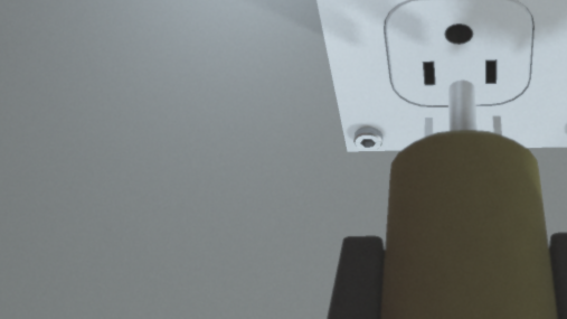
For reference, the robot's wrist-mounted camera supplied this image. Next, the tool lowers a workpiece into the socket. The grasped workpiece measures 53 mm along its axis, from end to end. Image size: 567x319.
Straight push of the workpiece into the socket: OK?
Yes. It's lined up and straight, so push it straight in.
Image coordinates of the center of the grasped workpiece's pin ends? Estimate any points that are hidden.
(462, 108)
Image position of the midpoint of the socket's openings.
(459, 55)
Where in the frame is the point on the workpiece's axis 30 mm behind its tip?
(466, 258)
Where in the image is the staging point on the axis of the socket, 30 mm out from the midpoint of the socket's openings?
(462, 182)
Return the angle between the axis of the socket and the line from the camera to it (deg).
46°
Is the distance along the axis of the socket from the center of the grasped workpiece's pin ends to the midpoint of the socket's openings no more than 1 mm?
No
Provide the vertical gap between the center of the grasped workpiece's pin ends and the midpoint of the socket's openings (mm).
14 mm
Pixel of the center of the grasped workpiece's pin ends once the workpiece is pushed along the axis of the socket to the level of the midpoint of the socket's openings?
(460, 54)
